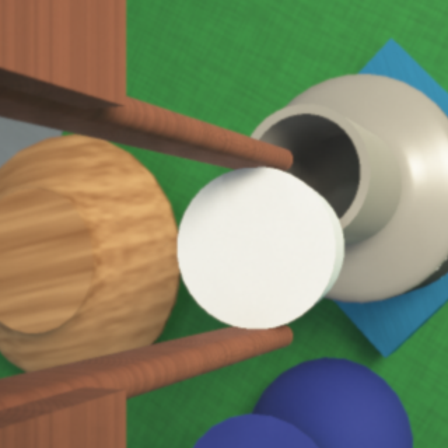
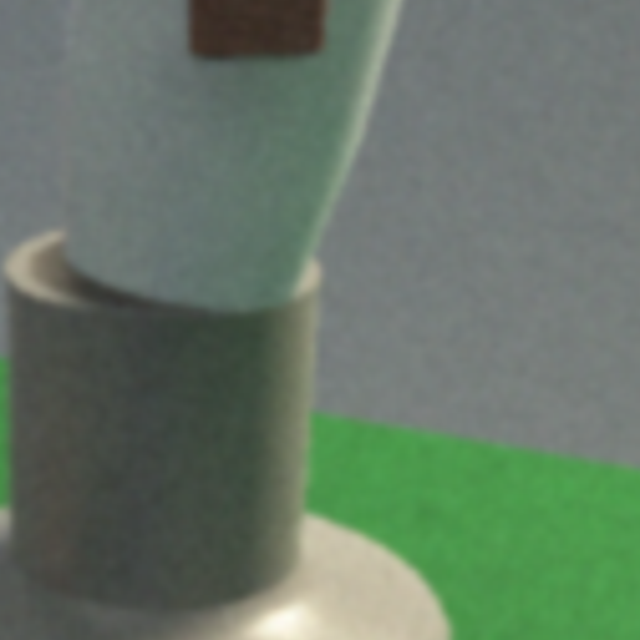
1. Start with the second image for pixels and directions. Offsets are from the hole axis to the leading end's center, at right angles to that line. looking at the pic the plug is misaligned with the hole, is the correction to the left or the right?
to the left
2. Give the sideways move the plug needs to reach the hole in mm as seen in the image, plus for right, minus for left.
-2 mm
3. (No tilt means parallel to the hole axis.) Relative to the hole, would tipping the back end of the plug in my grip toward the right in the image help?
No
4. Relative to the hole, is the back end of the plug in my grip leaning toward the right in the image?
Yes
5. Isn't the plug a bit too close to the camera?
Yes
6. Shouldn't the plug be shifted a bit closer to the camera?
No
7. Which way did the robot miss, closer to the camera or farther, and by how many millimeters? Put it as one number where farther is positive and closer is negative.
-20 mm
